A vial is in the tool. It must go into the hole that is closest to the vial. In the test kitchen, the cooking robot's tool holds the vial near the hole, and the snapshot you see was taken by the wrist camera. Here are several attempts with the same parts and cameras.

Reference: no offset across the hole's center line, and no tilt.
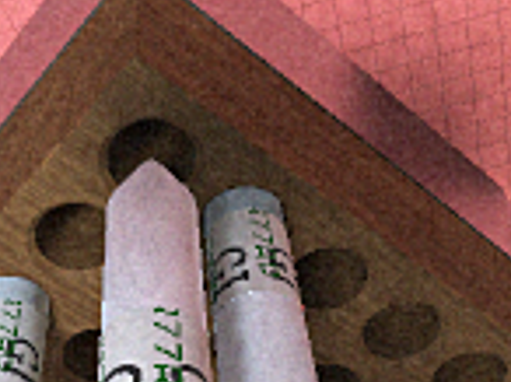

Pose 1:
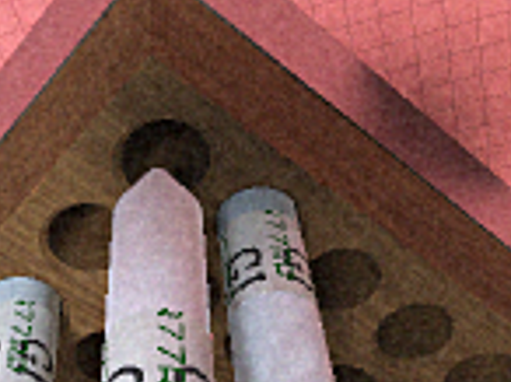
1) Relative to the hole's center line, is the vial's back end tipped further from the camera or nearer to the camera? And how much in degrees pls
nearer, 1°

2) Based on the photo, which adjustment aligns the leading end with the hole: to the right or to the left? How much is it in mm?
right, 2 mm
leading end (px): (157, 176)
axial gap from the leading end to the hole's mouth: 1 mm

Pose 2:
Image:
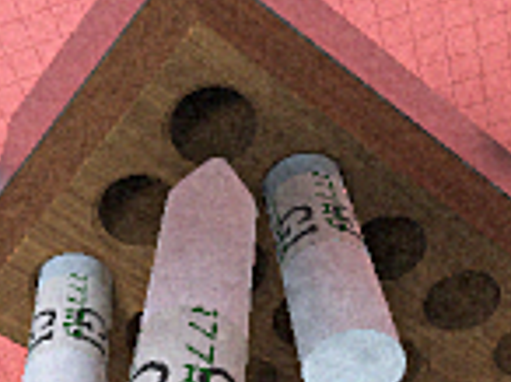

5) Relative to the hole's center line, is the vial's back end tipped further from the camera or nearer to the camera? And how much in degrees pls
further, 3°
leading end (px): (217, 166)
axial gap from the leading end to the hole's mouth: 12 mm
